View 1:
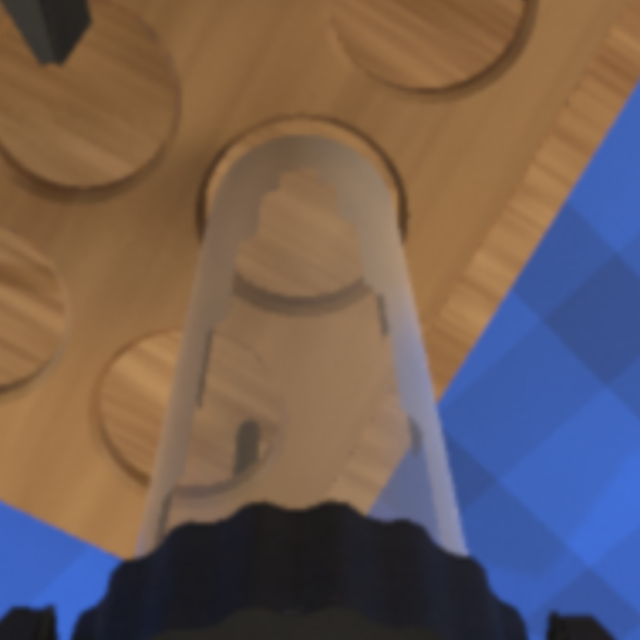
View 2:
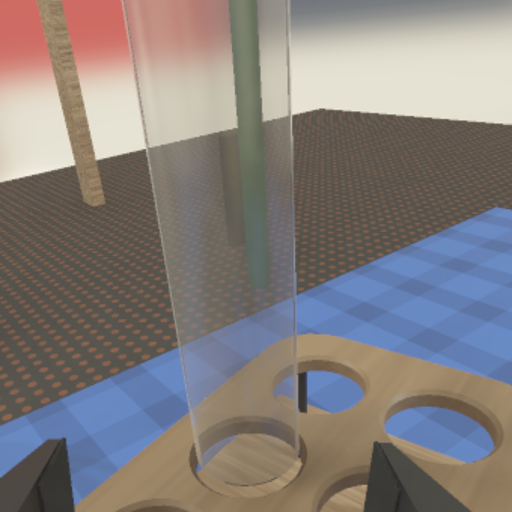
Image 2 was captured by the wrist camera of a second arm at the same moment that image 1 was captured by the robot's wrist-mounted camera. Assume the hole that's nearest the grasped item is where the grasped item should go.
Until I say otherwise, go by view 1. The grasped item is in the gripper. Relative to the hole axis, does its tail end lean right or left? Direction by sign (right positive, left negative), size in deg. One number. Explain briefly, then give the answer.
Tip at (302, 222)
50 mm back along its center line: (301, 345)
If it were straight, that would be at (300, 346)
The difference has a component of 1.1 px right
At about 8.51 px/mm, that's 1.1 / 8.51 = 0.1 mm
Its tail end leans asin(0.1 / 50) = 0° that way
Final answer: 0

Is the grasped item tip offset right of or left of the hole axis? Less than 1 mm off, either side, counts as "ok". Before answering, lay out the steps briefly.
Tip at (302, 222), hole at (301, 217)
Gap along the axis ≈ 0.2 mm
Pushed straight in, it lands at (302, 222)
Its miss has a component of 0.2 px right
Scale that way ≈ 6.63 px/mm
Offset = 0.2 / 6.63 = 0.0 mm
Final answer: ok

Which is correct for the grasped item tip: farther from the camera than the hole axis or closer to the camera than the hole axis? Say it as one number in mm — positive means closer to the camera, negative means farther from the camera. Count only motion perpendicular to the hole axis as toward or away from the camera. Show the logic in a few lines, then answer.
View 1: tip at (302, 222), hole at (301, 217)
View 2: tip at (247, 450), hole at (247, 453)
Let g be the gap along the axis, d the offset away from view 1's camera, and s the offset to the right in view 1
s ≈ 0.0 mm
In view 1 it looks 0.8 mm out along the axis: 0.29 g + 0.96 d = 0.8
In view 2 it looks 0.7 mm out along the axis: 0.73 g + 0.67 d + 0.14 s = 0.7
Solving: g = 0.3 mm, d = 0.8 mm
Final answer: -0.8

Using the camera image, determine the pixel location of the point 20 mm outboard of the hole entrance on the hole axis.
(301, 259)

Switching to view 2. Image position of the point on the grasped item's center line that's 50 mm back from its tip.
(232, 283)

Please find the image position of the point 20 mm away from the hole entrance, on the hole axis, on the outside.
(242, 394)

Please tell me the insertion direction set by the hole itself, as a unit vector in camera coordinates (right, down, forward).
[0.09, 0.83, 0.54]

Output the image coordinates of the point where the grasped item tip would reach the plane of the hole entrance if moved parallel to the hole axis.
(247, 451)
